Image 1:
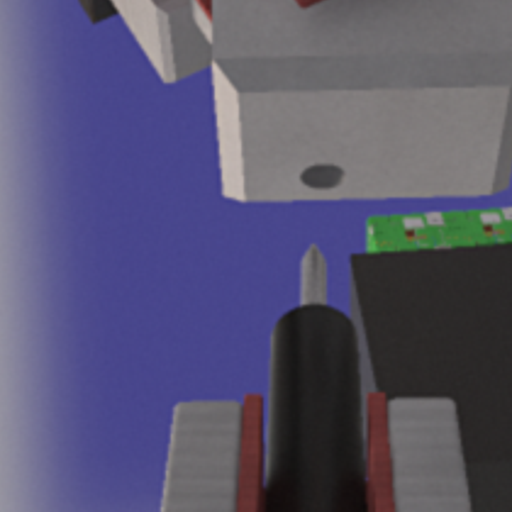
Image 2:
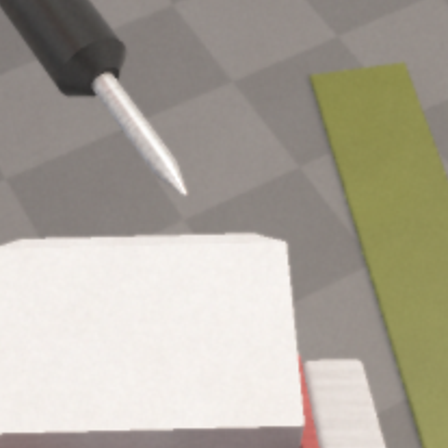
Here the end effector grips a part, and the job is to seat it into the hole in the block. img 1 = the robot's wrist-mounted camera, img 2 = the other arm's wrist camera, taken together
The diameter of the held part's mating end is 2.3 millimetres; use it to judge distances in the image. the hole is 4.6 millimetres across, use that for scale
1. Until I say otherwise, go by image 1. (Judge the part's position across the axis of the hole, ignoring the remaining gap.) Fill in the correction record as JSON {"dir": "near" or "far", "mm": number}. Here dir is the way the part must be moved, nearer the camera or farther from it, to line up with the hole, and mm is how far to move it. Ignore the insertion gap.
{"dir": "far", "mm": 0.7}
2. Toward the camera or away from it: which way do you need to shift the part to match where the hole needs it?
Away
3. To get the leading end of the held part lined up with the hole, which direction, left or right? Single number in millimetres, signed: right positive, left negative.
1.2
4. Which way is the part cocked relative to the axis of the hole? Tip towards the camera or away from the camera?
away
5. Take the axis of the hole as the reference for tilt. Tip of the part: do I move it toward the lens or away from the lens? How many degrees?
Toward the lens, 29.9°
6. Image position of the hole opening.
[323, 176]
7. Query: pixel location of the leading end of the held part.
[313, 245]
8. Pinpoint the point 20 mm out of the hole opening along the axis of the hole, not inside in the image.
[330, 359]
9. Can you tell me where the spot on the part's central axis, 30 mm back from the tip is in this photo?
[315, 435]
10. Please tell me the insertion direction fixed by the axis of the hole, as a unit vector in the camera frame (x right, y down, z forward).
[-0.04, -0.82, 0.58]
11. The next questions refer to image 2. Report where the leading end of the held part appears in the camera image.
[186, 196]
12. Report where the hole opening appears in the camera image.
[198, 284]
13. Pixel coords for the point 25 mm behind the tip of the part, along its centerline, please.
[49, 10]
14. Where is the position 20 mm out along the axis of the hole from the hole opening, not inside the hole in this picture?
[188, 98]
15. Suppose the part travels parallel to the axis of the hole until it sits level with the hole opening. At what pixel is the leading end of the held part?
[190, 277]
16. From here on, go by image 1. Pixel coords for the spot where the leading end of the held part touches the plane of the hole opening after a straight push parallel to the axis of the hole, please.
[311, 173]
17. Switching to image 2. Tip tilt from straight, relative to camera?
3.0° away from the camera.
